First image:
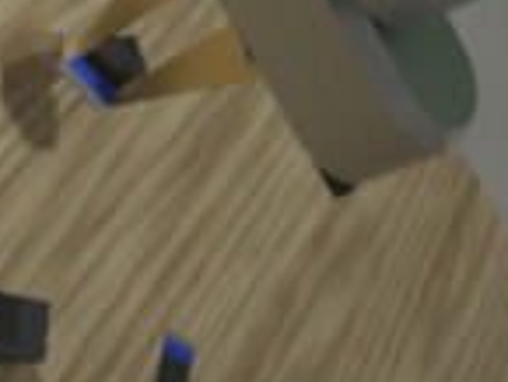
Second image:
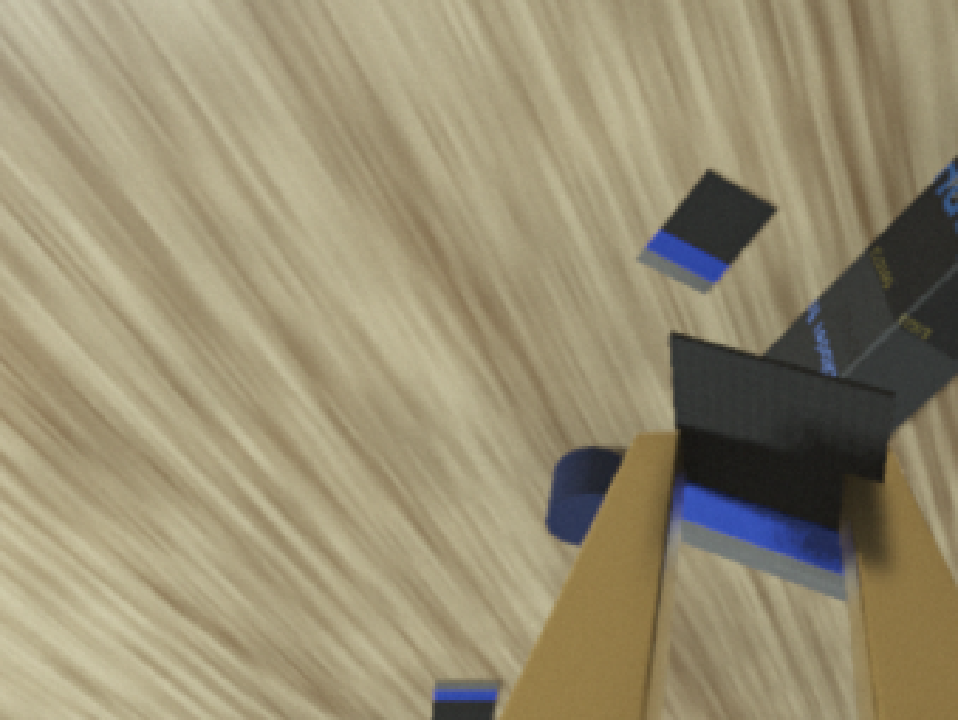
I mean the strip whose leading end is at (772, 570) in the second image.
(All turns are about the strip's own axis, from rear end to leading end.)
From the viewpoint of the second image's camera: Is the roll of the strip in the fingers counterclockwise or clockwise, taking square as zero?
Clockwise
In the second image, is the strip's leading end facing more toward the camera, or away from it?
Away
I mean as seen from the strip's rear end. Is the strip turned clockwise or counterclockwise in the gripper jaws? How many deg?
19° clockwise
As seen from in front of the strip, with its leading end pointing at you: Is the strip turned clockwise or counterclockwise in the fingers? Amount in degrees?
19° counterclockwise
